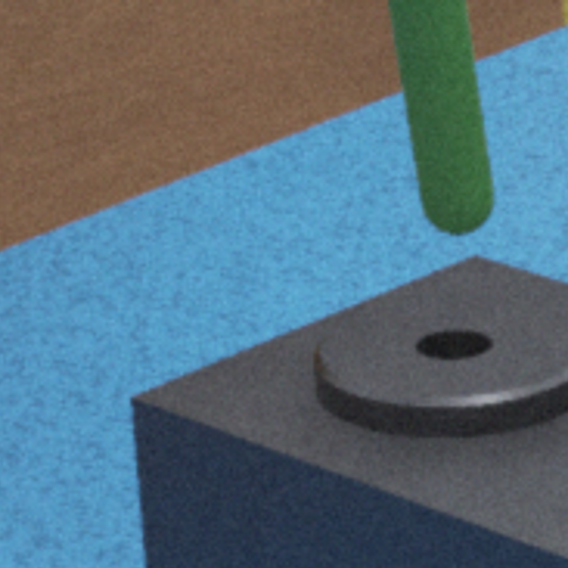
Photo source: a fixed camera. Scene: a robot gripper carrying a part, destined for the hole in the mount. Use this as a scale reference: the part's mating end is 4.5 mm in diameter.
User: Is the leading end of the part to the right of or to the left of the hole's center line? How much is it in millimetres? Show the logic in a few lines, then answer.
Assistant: Leading end at x=463, y=231, hole at x=454, y=344
Gap along the axis ≈ 8.8 mm
Pushed straight in, it lands at x=468, y=369
Its miss has a component of 13.6 px to the right
Scale that way ≈ 16.47 px/mm
Offset = 13.6 / 16.47 = 0.8 mm
Answer: 0.8 mm right
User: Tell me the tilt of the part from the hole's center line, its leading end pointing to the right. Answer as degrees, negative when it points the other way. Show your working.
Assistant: Leading end at x=463, y=231
10 mm back along its center line: x=438, y=72
If it were straight, that would be at x=456, y=68
The difference has a component of 18.5 px to the left
At about 17.28 px/mm, that's 18.5 / 17.28 = 1.1 mm
Its top leans asin(1.1 / 10) = 6° that way, so its leading end points to the right
Answer: 6
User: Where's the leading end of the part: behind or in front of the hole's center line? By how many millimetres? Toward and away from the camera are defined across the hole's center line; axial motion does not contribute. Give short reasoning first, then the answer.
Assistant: Leading end at x=463, y=231, hole at x=454, y=344
Gap along the axis ≈ 8.8 mm
Pushed straight in, it lands at x=468, y=369
Its miss has a component of 25.3 px toward the viewer
Scale that way ≈ 6.29 px/mm
Offset = 25.3 / 6.29 = 4.0 mm
Answer: 4.0 mm in front
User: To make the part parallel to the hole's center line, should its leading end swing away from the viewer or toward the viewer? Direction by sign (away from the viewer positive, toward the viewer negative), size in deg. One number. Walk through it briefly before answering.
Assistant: If it were straight, the part would be seen about 70° from end-on
It's seen about 68° from end-on
Its top leans 70 - 68 = 2° toward the viewer, so its leading end points away from the viewer
Answer: -2
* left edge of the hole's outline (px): x=415, y=346
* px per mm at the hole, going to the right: 16.3
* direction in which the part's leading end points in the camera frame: [0.16, 0.86, 0.49]
